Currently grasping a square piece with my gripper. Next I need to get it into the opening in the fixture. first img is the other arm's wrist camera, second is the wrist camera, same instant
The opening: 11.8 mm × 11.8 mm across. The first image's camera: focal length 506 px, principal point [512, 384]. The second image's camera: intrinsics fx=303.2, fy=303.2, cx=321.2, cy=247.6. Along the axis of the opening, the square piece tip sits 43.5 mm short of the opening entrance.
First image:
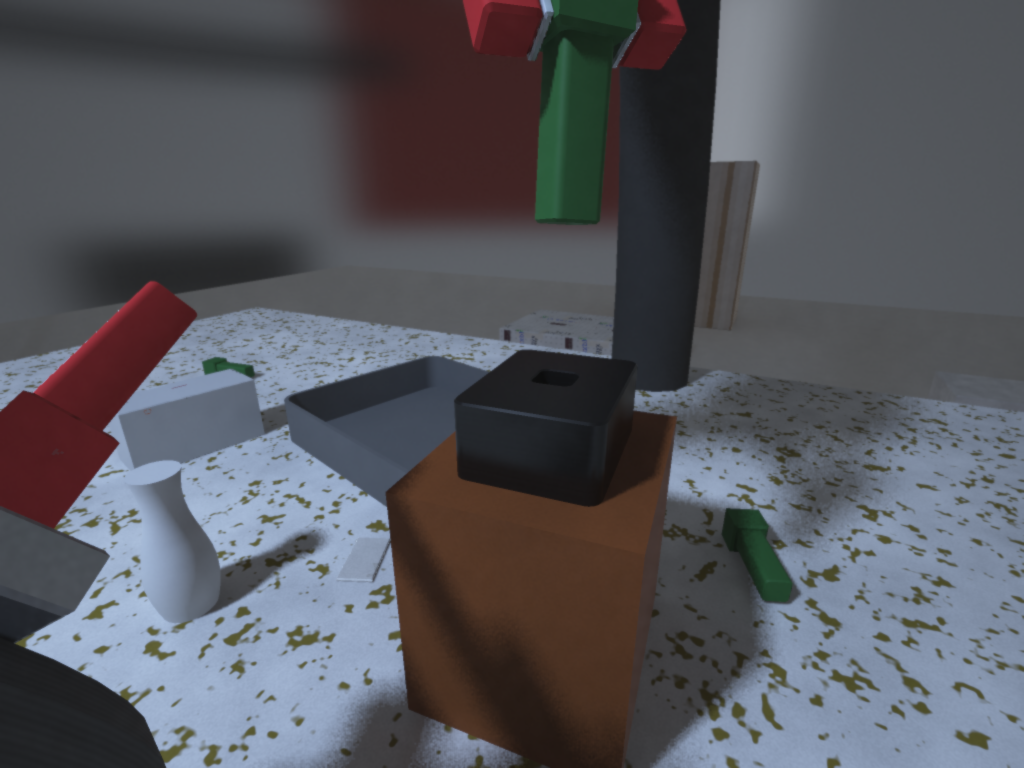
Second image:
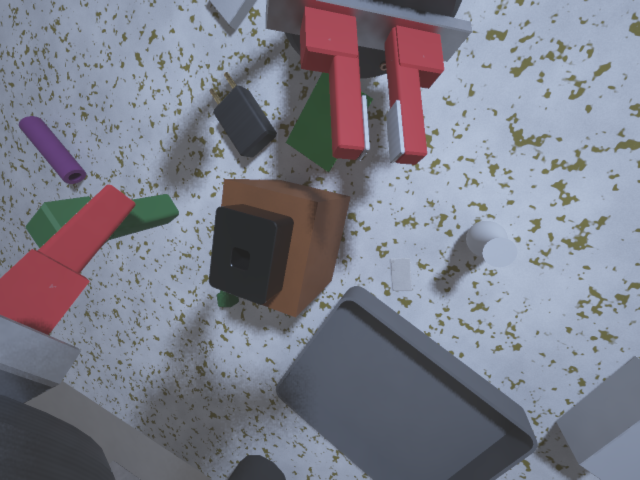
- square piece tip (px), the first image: [566, 223]
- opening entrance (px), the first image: [555, 377]
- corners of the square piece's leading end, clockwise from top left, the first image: [535, 223], [555, 221], [599, 224], [576, 225]
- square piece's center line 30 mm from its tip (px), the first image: [577, 48]
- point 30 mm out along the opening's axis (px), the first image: [558, 270]
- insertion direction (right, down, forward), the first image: [0.00, 0.94, 0.35]
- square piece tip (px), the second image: [167, 208]
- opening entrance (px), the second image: [239, 259]
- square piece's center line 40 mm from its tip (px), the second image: [63, 232]
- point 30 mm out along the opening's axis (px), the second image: [203, 273]
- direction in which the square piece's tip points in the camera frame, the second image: [0.35, -0.30, 0.89]
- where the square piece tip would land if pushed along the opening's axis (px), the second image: [230, 202]
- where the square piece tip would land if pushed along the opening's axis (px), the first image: [559, 426]
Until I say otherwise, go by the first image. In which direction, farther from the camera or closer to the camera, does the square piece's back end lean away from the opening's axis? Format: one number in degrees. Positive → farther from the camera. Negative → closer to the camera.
6
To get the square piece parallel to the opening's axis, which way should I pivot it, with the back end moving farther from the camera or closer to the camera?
closer
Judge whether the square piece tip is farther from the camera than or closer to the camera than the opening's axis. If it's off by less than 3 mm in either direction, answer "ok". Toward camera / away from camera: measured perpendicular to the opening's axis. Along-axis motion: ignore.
closer
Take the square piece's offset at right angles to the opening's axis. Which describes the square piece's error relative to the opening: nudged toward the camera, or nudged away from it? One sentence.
It's nudged toward the camera.
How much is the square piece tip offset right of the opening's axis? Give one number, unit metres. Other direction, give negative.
0.0015
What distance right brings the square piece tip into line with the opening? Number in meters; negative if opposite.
-0.0015
